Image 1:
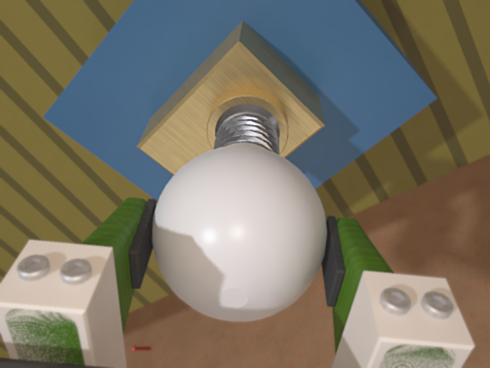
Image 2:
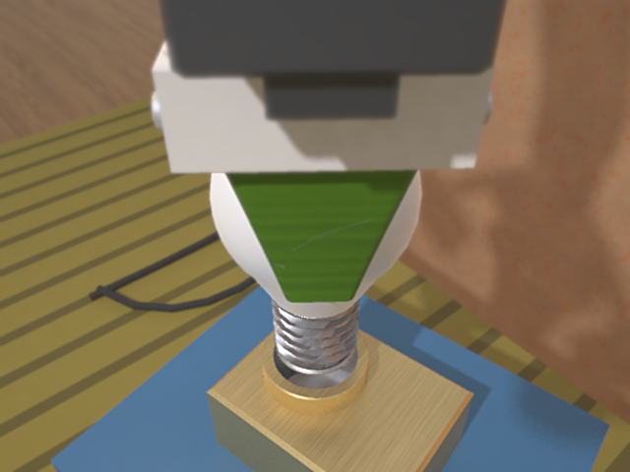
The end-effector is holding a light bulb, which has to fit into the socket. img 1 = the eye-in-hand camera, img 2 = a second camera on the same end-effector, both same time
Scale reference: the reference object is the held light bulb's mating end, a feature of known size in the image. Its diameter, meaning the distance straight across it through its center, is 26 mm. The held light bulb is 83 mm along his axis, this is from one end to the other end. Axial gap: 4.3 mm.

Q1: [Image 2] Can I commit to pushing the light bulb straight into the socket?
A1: Yes. It's lined up and straight, so guide it straight in.
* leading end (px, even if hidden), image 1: (247, 138)
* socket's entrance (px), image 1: (247, 133)
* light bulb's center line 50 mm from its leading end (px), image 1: (240, 216)
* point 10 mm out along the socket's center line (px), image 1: (246, 145)
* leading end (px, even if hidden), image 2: (315, 343)
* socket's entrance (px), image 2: (315, 353)
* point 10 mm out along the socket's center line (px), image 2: (315, 332)
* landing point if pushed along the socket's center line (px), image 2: (315, 352)
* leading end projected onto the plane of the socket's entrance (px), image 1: (248, 133)
